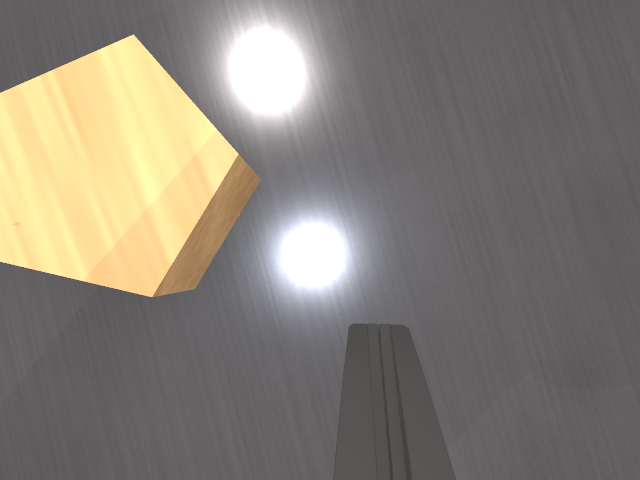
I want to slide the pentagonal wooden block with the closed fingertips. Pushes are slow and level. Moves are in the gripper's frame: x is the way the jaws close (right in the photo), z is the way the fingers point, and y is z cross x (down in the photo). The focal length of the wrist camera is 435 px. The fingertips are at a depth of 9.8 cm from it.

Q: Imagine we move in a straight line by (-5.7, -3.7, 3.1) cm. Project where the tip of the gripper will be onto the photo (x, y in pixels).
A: (138, 116)

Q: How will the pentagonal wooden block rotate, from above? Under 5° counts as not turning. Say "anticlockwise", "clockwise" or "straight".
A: anticlockwise
